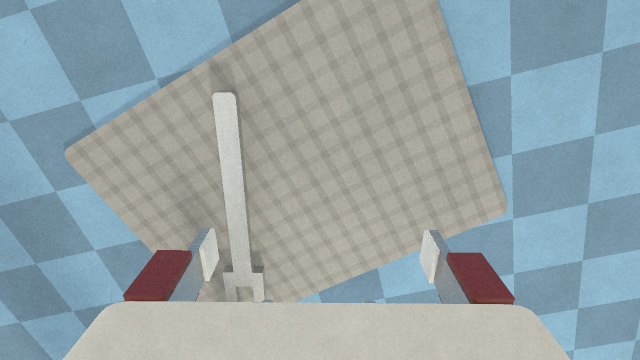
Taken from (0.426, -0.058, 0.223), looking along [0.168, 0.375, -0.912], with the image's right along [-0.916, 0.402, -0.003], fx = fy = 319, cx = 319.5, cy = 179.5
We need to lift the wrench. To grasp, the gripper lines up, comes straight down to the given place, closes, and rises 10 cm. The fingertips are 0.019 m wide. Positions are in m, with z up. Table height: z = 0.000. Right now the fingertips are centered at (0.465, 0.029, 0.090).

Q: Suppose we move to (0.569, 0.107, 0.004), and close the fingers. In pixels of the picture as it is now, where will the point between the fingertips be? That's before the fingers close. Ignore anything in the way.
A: (248, 292)

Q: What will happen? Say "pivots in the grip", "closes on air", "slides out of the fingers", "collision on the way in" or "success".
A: success

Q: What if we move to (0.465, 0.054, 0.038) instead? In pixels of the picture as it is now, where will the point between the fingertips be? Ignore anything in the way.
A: (334, 226)

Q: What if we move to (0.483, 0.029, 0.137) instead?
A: (275, 335)

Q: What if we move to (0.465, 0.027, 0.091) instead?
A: (317, 243)

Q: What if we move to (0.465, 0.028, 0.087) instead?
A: (318, 239)
